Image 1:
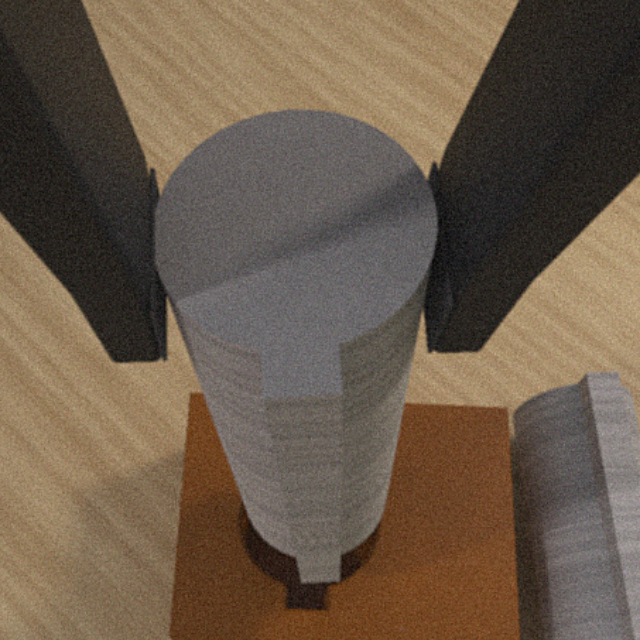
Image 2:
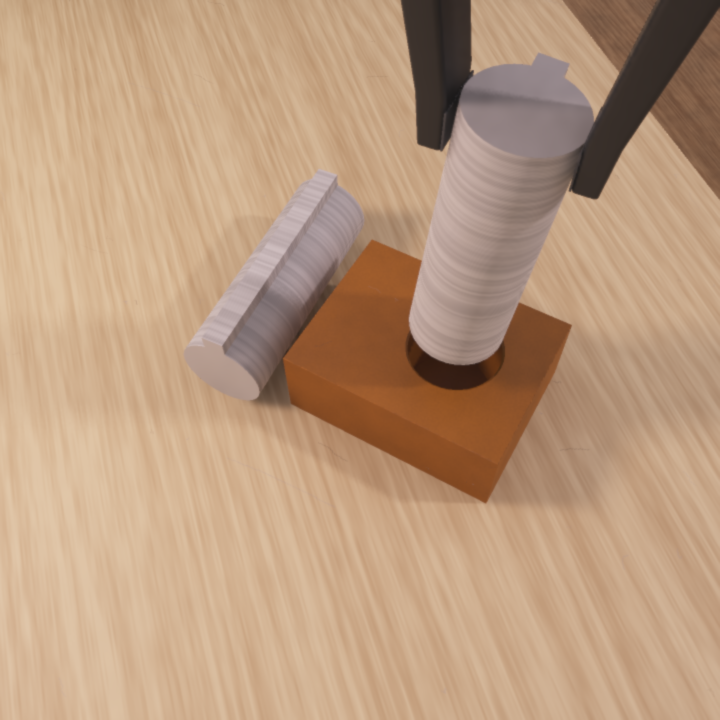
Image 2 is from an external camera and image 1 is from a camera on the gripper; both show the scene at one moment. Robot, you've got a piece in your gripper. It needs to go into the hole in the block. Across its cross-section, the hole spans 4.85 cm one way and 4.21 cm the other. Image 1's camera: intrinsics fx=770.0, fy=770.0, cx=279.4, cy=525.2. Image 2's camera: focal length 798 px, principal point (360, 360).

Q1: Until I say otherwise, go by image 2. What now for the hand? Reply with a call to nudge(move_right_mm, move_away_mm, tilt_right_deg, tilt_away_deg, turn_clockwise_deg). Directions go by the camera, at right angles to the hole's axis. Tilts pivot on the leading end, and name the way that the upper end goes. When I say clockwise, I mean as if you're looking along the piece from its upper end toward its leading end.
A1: nudge(0.9, 2.0, -5, 0, 5)
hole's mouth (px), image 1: (309, 521)
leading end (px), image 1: (315, 490)
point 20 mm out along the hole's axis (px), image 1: (313, 499)
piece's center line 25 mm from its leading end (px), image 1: (312, 458)
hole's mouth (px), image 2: (455, 347)
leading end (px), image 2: (456, 323)
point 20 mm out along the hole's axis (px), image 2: (459, 321)
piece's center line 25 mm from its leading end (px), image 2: (468, 288)
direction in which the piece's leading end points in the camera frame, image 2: [-0.08, 0.52, 0.85]
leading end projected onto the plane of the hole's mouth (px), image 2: (452, 351)
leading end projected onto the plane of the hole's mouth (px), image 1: (310, 514)
